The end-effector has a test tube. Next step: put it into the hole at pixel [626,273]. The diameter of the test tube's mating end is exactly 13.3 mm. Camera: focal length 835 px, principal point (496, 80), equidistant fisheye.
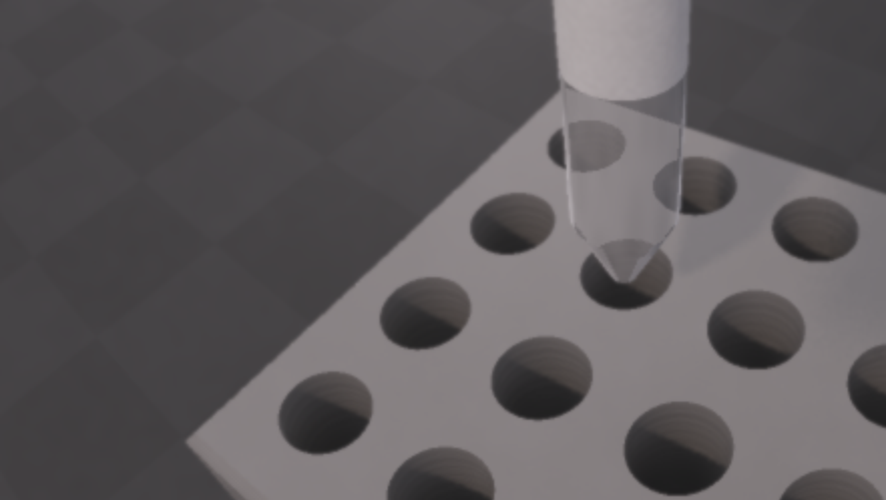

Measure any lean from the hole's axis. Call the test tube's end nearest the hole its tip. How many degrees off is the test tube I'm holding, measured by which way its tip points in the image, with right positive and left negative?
-3°
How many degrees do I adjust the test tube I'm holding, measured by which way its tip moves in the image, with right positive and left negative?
3°
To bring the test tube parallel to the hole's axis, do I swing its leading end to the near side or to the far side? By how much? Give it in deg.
1 degree to the near side
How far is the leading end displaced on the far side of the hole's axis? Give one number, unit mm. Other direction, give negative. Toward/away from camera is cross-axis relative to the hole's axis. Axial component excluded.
-13
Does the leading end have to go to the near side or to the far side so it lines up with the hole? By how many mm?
13 mm to the far side
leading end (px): (624, 273)
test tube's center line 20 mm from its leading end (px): (624, 161)
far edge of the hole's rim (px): (623, 239)
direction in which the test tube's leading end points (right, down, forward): [0.10, 0.79, 0.60]
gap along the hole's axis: 16 mm
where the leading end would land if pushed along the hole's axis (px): (628, 341)
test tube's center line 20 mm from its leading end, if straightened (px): (615, 159)
